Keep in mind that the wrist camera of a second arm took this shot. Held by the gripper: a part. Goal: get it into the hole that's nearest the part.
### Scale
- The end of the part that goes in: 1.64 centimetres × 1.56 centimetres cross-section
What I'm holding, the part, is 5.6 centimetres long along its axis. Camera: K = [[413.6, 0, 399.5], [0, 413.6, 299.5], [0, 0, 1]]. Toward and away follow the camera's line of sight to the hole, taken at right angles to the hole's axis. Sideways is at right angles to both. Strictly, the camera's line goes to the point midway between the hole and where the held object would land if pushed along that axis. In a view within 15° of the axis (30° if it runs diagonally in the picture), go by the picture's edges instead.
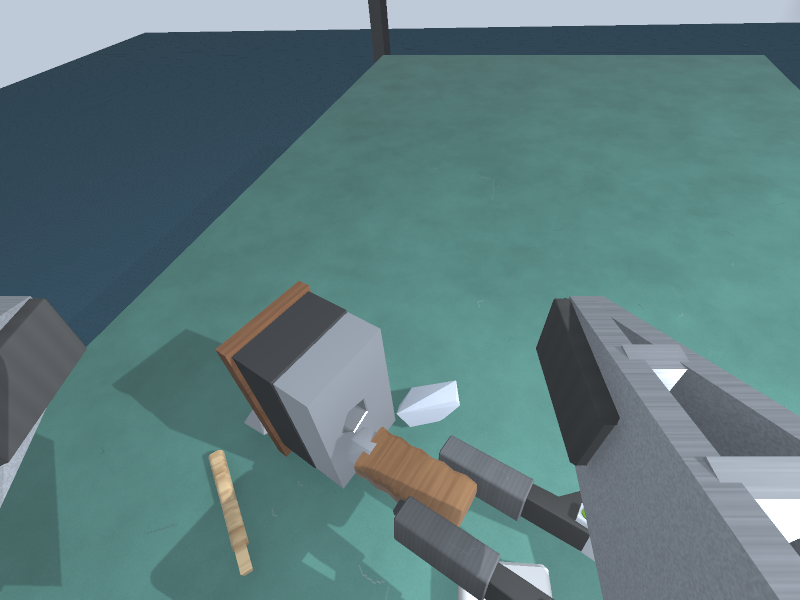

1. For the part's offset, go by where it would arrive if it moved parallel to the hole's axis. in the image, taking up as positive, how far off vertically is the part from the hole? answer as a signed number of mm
-8.8 mm
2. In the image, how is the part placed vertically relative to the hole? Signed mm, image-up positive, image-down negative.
-8.8 mm
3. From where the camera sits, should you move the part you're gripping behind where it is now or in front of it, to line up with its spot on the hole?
Behind
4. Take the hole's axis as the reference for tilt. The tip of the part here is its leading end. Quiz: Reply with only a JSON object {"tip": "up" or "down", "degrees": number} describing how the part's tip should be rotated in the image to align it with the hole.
{"tip": "up", "degrees": 2}
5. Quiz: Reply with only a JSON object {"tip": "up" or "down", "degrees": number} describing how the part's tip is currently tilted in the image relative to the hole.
{"tip": "down", "degrees": 2}
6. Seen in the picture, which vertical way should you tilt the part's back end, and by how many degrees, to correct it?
Down, 2°
